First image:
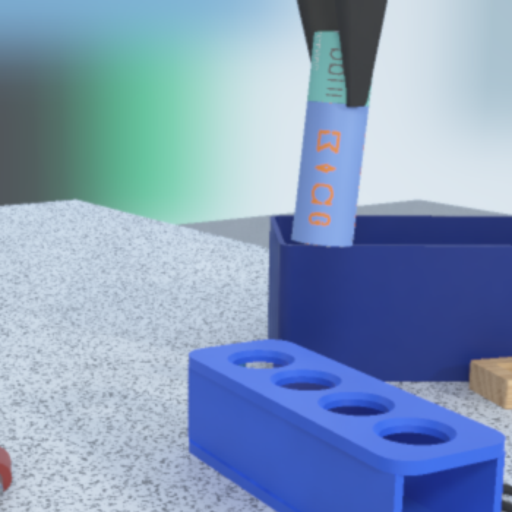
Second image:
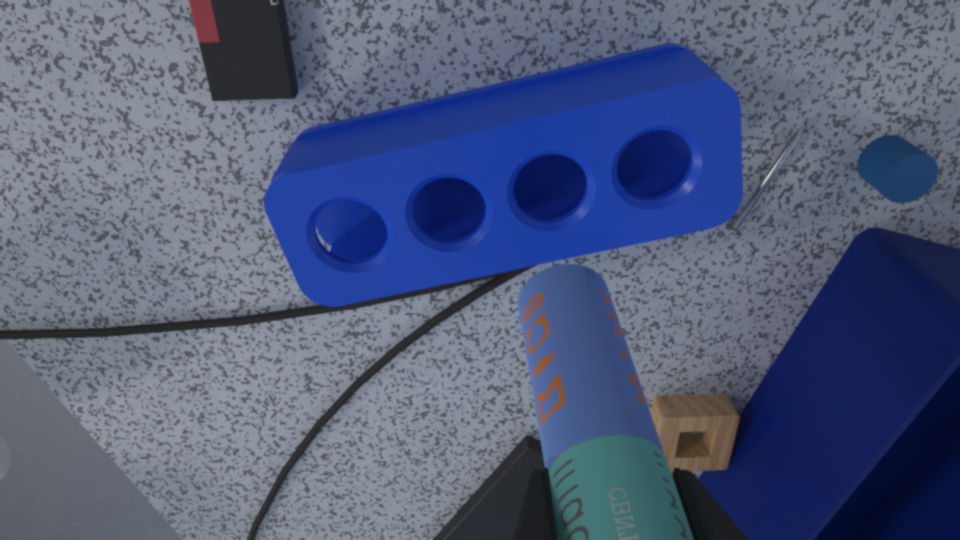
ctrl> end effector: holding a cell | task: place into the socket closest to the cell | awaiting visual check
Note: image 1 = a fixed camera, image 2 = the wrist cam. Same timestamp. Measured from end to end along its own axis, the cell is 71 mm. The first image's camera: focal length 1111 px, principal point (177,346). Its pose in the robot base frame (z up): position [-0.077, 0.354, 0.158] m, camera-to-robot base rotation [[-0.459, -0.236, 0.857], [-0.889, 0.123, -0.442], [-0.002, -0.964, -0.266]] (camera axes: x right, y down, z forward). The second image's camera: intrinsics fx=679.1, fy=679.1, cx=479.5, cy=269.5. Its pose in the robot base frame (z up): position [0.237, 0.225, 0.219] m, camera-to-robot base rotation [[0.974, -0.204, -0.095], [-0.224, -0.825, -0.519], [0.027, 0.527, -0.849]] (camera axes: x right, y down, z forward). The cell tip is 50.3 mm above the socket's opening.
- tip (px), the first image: (321,242)
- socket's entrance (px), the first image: (305,379)
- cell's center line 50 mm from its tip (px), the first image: (338,95)
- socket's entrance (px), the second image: (551,192)
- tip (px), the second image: (562,299)
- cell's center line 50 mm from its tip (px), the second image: (610,486)
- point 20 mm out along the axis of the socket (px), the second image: (560,224)
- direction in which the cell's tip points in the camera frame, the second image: [-0.07, -0.61, 0.79]
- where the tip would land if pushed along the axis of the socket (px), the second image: (540,202)
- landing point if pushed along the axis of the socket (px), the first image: (317,381)
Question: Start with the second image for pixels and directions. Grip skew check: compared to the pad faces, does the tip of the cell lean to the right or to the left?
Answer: left
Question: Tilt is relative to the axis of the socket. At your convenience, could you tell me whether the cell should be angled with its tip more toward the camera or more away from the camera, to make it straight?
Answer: Away
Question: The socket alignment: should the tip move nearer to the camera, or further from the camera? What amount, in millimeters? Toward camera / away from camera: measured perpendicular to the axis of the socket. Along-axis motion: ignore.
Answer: nearer, 2.3 mm
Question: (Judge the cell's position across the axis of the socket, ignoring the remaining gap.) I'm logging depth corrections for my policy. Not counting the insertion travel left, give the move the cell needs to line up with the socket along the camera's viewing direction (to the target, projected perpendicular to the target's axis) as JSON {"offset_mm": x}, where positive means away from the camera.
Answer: {"offset_mm": -2.3}
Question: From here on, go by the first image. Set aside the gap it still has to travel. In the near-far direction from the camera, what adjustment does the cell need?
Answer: Move it farther from the camera.
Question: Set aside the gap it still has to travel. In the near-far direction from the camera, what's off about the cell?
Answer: It's too near the camera.
